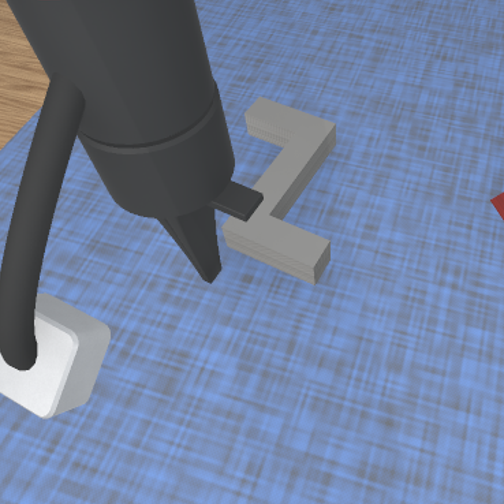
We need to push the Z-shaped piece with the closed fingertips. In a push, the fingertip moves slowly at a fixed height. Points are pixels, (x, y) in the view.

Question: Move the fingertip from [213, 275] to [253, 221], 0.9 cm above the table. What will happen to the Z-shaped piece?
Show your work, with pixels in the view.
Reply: In the view, it goes mostly up.
The center of mass is at [284, 181].
The push's line passes through the center of mass.
Pushing up, through the center of mass, slides it with almost no turn.
Answer: It slides along with almost no turn.
